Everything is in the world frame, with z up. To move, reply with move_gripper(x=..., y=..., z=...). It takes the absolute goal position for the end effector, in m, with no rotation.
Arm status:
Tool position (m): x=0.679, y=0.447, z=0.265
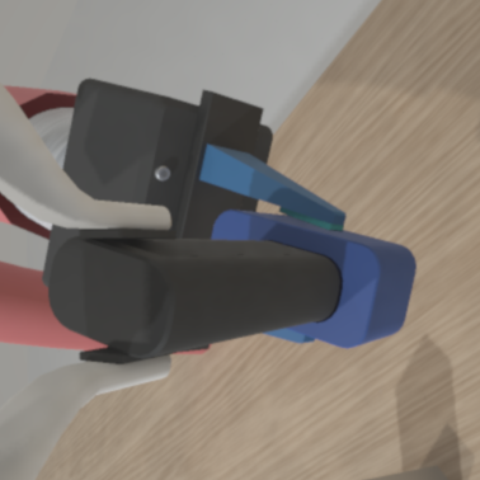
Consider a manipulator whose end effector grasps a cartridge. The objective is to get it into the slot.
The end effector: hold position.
move_gripper(x=0.679, y=0.447, z=0.265)
